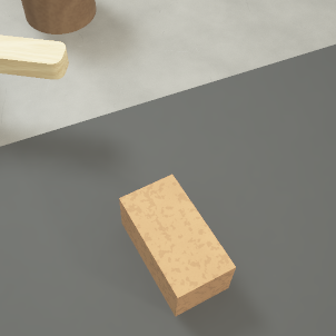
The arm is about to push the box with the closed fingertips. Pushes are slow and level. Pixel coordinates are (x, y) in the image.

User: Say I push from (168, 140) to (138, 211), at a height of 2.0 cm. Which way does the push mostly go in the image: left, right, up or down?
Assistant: down

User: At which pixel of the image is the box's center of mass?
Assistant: (173, 243)

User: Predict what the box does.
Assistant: It slides, and turns counterclockwise by about 20° (seen from above).
